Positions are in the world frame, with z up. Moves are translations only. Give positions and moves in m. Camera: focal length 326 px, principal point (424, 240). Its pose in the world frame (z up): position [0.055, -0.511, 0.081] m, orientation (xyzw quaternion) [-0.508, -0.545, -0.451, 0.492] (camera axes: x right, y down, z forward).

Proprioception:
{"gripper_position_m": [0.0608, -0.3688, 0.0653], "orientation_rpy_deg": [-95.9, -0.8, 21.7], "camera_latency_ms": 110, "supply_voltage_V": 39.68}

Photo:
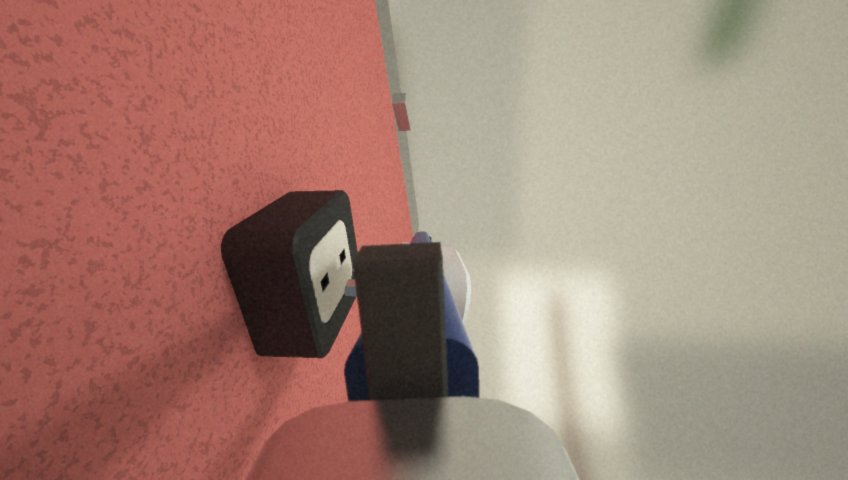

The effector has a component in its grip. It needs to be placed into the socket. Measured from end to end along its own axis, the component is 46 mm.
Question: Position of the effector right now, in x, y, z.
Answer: [0.0608, -0.3688, 0.0653]
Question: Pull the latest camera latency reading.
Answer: 110 ms
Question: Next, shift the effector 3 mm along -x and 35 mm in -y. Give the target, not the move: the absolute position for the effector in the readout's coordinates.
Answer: [0.0578, -0.4038, 0.0653]
